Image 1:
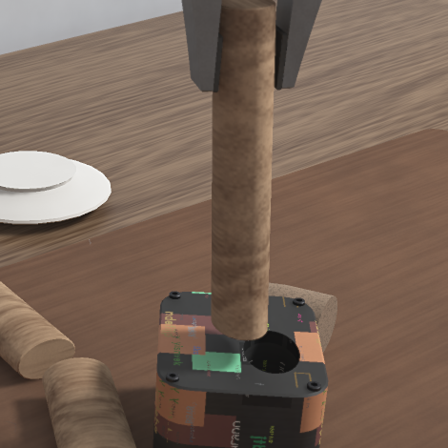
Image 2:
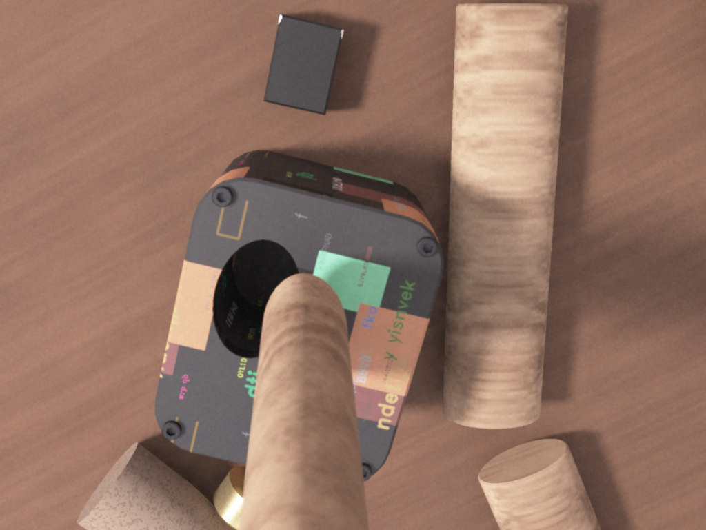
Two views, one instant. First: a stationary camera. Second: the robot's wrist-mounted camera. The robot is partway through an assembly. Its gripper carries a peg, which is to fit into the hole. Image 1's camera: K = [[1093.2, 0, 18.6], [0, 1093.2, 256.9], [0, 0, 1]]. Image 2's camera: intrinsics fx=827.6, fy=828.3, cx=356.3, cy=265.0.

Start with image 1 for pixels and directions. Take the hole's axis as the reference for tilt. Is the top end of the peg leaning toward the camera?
No
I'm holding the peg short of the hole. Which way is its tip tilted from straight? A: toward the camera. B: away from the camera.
A
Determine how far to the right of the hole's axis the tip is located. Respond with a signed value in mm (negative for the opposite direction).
-12
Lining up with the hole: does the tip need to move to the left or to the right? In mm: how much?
12 mm right
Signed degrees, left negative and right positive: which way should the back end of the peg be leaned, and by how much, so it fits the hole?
+4°
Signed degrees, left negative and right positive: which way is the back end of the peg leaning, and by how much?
-4°
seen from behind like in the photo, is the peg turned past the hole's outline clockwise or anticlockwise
anticlockwise
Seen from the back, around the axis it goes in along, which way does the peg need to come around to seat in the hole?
Clockwise
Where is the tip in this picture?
(238, 323)
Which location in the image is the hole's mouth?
(271, 351)
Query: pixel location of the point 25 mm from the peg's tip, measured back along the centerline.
(239, 258)
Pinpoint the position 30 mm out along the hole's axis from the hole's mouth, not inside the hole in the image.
(279, 277)
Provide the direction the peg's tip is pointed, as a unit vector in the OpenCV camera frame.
[0.06, 0.93, 0.37]
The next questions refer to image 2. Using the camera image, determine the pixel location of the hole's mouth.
(256, 300)
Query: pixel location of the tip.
(305, 331)
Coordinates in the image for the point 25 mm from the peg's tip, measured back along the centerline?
(304, 387)
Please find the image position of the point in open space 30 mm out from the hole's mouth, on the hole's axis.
(241, 348)
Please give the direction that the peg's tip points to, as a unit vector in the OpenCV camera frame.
[-0.06, -0.36, 0.93]
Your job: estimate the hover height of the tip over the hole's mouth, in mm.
10
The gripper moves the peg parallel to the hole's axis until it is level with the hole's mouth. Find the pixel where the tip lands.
(306, 316)
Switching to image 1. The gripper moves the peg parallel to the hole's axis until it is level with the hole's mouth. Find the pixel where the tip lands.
(236, 347)
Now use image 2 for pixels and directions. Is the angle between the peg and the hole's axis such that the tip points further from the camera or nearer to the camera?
Nearer
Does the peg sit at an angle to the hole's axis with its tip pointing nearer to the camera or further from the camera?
Nearer
